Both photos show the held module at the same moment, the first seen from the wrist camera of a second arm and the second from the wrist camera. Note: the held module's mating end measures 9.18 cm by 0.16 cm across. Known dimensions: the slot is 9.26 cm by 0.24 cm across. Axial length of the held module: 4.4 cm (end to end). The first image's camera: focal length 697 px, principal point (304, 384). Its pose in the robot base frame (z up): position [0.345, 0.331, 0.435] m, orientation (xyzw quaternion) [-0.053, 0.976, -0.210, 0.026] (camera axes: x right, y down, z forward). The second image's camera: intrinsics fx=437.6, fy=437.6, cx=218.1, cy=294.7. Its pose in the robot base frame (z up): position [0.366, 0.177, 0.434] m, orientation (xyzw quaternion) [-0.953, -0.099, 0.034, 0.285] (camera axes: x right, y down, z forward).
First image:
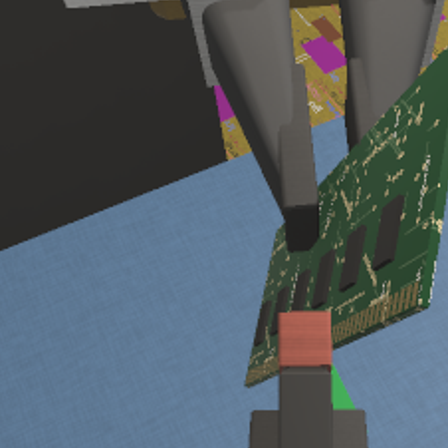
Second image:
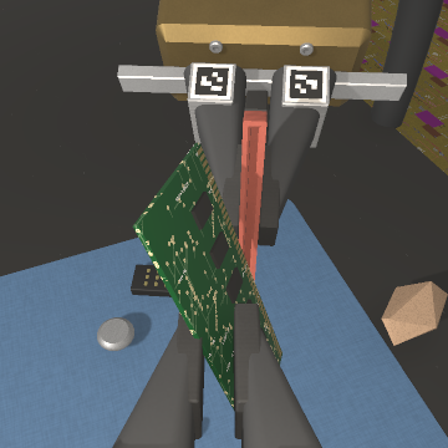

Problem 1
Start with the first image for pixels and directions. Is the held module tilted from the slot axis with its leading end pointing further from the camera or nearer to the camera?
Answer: Further

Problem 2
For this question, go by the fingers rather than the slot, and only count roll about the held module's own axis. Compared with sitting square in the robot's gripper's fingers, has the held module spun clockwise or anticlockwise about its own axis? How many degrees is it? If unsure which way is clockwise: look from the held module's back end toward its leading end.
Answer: Anticlockwise, 21 deg

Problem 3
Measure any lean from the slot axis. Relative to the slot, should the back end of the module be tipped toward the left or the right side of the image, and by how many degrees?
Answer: Toward the left side, 11 degrees

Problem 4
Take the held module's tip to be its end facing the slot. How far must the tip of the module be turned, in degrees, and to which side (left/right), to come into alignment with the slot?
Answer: 11 degrees, right

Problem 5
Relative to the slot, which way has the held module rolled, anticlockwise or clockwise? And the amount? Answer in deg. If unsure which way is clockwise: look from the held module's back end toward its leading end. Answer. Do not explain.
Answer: Anticlockwise, 21 deg

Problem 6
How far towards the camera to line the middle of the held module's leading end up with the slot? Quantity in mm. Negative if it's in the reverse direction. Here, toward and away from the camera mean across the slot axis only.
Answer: 0.1
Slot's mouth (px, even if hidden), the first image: (308, 393)
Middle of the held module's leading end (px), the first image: (308, 359)
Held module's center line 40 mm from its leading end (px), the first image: (343, 176)
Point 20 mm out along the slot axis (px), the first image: (307, 296)
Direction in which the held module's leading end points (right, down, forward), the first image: [-0.18, 0.96, -0.19]
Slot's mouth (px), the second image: (247, 253)
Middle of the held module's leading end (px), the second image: (246, 265)
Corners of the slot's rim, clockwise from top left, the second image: (250, 133), (258, 134), (245, 332), (240, 332)
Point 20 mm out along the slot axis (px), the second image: (244, 292)
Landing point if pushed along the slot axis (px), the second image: (247, 253)
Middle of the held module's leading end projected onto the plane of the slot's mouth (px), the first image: (308, 393)
